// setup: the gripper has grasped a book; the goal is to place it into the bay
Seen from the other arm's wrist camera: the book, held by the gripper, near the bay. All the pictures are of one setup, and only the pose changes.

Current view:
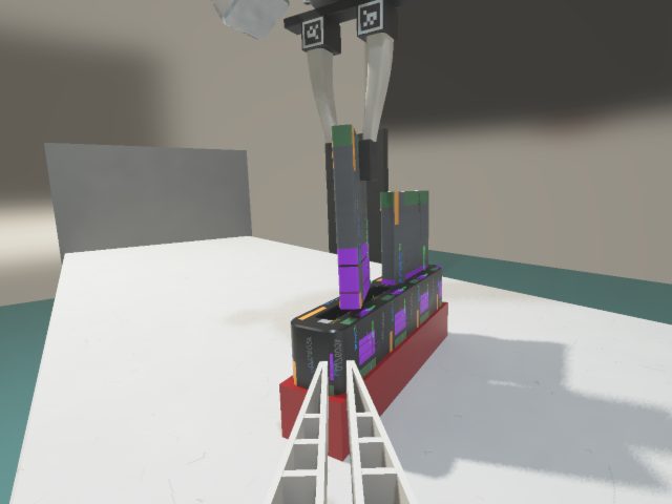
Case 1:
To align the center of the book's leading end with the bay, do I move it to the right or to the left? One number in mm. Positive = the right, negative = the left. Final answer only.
-0.1
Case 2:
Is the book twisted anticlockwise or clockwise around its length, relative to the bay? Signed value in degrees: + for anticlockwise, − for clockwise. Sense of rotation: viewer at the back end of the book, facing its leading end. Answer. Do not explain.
22.9
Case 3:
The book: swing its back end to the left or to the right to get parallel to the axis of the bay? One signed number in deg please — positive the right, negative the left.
1.3
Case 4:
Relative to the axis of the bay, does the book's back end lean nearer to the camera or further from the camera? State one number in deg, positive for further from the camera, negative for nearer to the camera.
4.8

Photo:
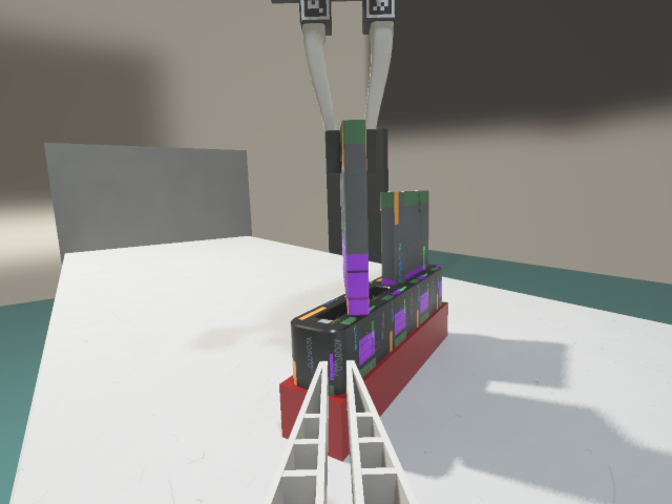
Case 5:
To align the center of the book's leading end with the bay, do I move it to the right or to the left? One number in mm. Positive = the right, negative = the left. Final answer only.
2.0
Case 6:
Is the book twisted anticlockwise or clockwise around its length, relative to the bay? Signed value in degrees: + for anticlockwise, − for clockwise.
32.8
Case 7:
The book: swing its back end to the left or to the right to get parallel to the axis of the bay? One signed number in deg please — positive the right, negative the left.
0.1
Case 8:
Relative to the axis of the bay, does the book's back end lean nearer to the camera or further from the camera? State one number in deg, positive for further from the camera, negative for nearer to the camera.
-3.4

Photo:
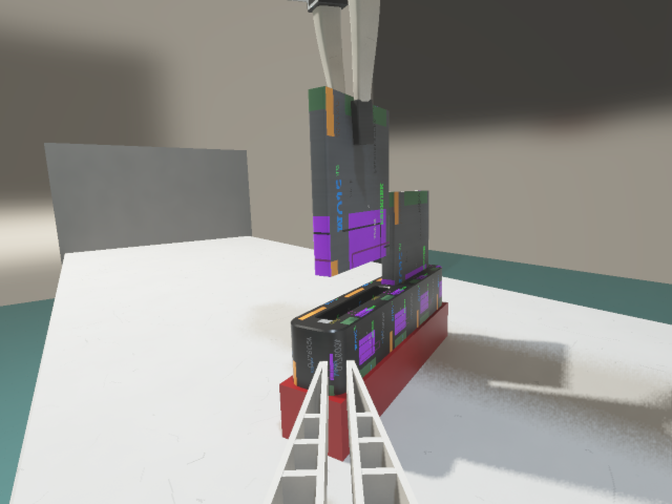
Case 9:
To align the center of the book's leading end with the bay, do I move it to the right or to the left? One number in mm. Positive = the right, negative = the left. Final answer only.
0.0
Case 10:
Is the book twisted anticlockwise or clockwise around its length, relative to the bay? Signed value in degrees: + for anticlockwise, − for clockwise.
0.0
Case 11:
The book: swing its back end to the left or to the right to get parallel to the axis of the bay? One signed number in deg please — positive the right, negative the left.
-0.2
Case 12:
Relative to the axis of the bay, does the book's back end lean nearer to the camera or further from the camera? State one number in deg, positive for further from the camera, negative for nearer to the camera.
-0.3

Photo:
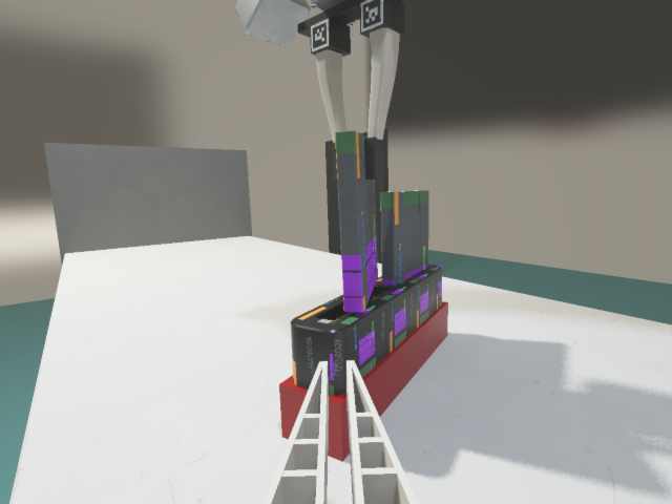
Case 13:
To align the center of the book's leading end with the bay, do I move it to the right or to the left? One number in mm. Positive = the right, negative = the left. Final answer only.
-4.0
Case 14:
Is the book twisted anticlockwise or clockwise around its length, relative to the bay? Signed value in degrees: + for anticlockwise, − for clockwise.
19.7
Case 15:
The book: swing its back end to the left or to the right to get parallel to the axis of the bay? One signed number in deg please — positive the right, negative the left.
1.2
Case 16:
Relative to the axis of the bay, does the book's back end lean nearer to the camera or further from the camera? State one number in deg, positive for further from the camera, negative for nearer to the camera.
-2.0

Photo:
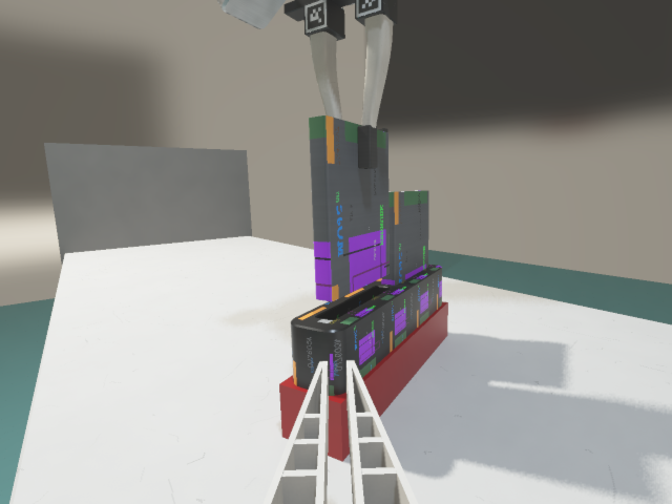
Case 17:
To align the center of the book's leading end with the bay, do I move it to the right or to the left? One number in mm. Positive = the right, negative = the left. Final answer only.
0.0
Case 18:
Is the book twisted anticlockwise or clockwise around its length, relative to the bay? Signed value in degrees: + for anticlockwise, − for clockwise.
0.0
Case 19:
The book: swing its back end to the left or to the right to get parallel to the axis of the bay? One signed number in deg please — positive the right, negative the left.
0.0
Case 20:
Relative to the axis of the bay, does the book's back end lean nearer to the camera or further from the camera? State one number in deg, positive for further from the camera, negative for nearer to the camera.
0.0

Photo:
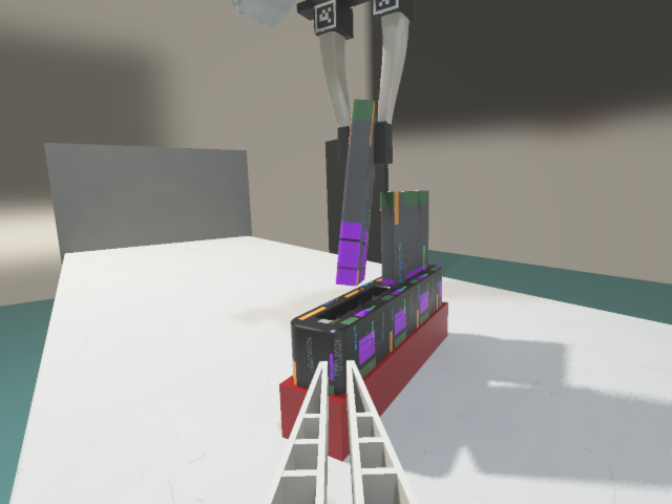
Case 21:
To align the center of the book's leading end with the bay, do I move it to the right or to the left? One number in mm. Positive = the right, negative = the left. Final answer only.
3.2
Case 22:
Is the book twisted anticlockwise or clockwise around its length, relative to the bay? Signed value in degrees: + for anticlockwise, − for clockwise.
24.2
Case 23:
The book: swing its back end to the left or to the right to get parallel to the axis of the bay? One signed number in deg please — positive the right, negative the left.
-6.8
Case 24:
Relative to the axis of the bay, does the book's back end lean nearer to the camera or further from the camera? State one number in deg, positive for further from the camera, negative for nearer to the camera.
10.3

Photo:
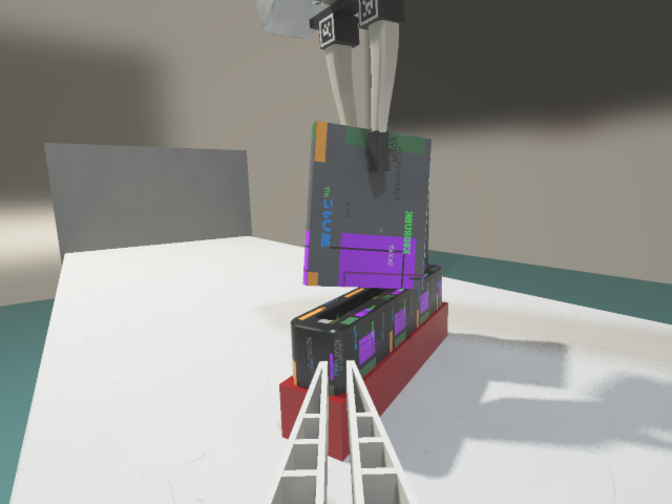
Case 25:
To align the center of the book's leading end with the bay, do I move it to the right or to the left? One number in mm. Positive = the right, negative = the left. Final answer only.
-4.4
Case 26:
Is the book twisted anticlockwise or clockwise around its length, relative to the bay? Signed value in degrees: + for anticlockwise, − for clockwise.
-41.6
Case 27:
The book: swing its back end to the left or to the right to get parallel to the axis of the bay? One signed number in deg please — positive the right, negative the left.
-4.7
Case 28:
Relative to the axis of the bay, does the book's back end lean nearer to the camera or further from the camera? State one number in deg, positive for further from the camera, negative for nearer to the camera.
8.5
